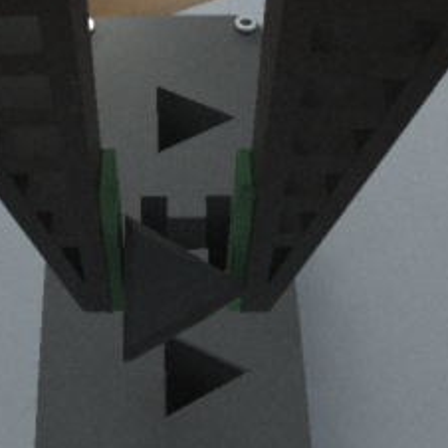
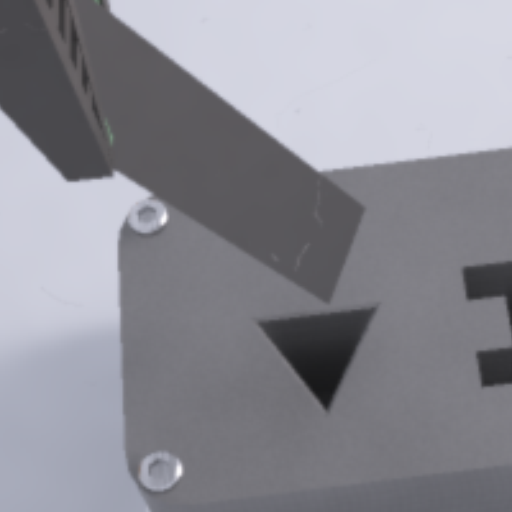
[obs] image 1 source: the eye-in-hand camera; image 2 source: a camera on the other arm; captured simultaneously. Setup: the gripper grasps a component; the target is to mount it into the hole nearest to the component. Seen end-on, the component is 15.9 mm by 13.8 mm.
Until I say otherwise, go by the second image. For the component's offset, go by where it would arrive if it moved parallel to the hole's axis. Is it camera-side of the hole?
No.
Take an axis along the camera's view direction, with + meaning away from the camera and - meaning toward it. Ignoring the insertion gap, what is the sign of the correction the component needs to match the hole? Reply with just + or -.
-
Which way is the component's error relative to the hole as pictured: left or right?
Right
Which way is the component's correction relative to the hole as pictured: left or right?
Left
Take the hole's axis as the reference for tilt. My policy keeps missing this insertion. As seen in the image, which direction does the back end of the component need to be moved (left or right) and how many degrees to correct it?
Right, 26 degrees
